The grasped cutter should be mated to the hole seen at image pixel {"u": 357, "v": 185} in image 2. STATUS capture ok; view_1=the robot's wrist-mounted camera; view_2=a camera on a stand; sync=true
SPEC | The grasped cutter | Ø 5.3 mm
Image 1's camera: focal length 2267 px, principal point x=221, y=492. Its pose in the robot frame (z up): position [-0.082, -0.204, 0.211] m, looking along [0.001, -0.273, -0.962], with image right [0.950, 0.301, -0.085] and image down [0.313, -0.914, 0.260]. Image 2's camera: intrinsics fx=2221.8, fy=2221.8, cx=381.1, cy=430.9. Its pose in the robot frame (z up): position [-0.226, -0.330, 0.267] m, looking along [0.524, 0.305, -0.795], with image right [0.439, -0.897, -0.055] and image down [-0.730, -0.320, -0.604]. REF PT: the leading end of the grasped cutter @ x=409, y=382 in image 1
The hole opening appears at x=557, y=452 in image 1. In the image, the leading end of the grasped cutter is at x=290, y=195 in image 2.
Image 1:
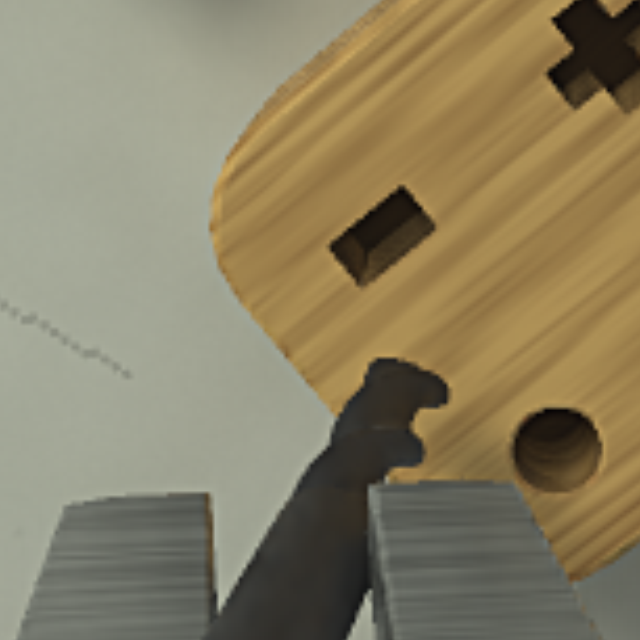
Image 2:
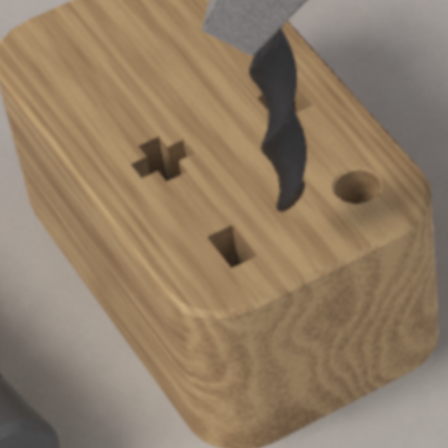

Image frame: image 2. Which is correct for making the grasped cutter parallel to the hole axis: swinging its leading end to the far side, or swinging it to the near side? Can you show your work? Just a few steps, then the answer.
If it were straight, the grasped cutter would be seen about 44° from end-on
It's seen about 37° from end-on
Its back end leans 44 - 37 = 7° to the near side, so its leading end points to the far side
Final answer: near side
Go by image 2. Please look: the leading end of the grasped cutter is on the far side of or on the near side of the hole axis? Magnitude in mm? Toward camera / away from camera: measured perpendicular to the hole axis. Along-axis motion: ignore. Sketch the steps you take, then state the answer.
Image 2: leading end at x=290, y=195, hole at x=357, y=185
Image 1: leading end at x=409, y=382, hole at x=557, y=452
Let g be the gap along the axis, d the offset away from image 2's camera, and s the offset to the right in image 2
s ≈ -8.1 mm
In image 2 it looks -0.5 mm out along the axis: 0.69 g + 0.72 d + 0.02 s = -0.5
In image 1 it looks -7.6 mm across the axis (right is positive): 1.0 d - 0.02 s = -7.6
Solving: g = 7.6 mm, d = -7.8 mm
Final answer: 7.8 mm to the near side
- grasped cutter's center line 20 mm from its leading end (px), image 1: x=363, y=471
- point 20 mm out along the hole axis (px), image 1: x=578, y=540
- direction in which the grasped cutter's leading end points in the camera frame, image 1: [0.20, -0.27, 0.94]
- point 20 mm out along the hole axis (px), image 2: x=346, y=64
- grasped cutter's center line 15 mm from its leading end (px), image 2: x=278, y=115
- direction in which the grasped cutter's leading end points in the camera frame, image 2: [0.05, 0.51, 0.86]
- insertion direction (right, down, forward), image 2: [0.06, 0.60, 0.80]
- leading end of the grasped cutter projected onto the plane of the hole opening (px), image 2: x=296, y=239
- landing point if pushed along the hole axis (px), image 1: x=409, y=357
